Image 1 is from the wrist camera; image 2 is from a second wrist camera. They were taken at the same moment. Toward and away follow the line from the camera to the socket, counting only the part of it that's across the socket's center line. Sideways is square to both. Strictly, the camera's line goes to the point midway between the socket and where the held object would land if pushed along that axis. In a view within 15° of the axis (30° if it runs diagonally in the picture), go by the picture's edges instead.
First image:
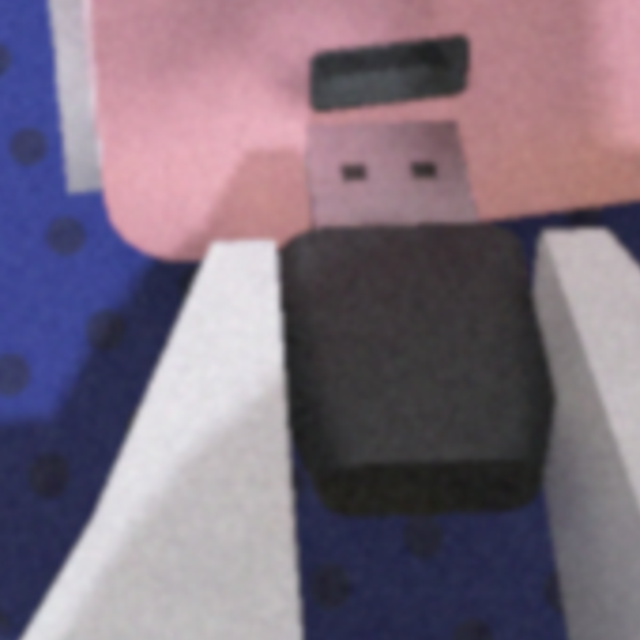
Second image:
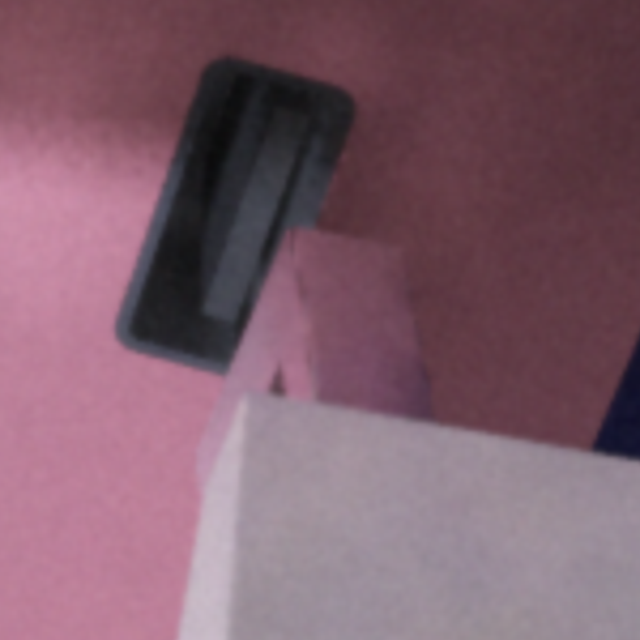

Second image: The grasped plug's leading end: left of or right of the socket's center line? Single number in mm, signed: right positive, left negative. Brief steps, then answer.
Leading end at (296, 350), socket at (233, 220)
Gap along the axis ≈ 4.7 mm
Pushed straight in, it lands at (293, 283)
Its miss has a component of 58.5 px right
Scale that way ≈ 26.02 px/mm
Offset = 58.5 / 26.02 = 2.2 mm
=> 2.2

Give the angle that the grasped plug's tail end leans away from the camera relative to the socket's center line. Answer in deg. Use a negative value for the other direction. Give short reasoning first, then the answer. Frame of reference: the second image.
If it were straight, the grasped plug would be seen about 33° from end-on
It's seen about 44° from end-on
Its tail end leans 44 - 33 = 11° farther from the camera, so its leading end points closer to the camera
=> 11

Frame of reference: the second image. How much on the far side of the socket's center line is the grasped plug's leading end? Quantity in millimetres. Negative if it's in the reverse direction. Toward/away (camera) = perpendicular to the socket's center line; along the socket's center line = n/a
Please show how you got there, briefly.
The second image: leading end at (296, 350), socket at (233, 220)
The first image: leading end at (380, 141), socket at (389, 73)
Let g be the gap along the axis, d the offset away from the second image's camera, and s the offset to the right in the second image
s ≈ 2.2 mm
In the second image it looks 4.8 mm out along the axis: 0.51 g + 0.86 d - 0.02 s = 4.8
In the first image it looks 4.5 mm out along the axis: 0.6 g - 0.04 d + 0.8 s = 4.5
Solving: g = 4.8 mm, d = 2.8 mm
=> 2.8
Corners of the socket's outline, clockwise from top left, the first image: (315, 56), (464, 39), (462, 89), (315, 107)
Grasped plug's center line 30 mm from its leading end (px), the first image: (428, 473)
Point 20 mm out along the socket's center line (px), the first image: (464, 230)
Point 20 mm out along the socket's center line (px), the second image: (238, 535)
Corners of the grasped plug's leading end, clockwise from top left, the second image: (288, 220), (405, 243), (305, 473), (192, 453)
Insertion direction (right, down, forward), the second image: [0.06, -0.38, 0.92]
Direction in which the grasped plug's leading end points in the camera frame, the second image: [-0.02, -0.54, 0.84]
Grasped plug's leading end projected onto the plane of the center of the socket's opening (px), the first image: (366, 107)
